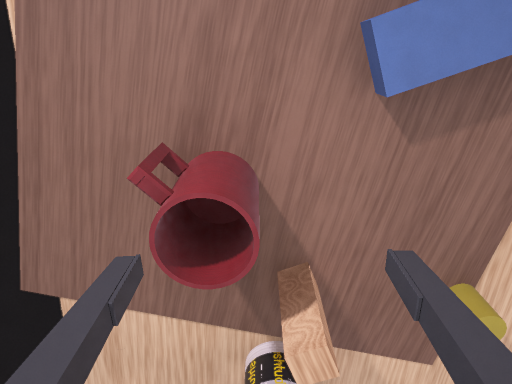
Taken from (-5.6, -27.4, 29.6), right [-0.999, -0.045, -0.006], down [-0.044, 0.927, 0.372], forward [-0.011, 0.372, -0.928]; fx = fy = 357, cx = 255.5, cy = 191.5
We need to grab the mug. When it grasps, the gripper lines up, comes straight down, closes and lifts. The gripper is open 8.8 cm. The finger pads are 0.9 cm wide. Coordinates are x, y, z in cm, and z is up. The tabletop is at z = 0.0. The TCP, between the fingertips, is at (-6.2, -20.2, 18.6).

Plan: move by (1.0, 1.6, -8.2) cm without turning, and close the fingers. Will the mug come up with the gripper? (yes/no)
no

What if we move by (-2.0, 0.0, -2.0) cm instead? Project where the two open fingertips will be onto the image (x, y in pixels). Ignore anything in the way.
(204, 239) and (417, 234)

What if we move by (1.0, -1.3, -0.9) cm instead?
(119, 219) and (357, 213)

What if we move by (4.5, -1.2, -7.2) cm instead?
(96, 167) and (260, 163)

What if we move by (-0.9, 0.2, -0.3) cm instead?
(169, 264) and (406, 259)
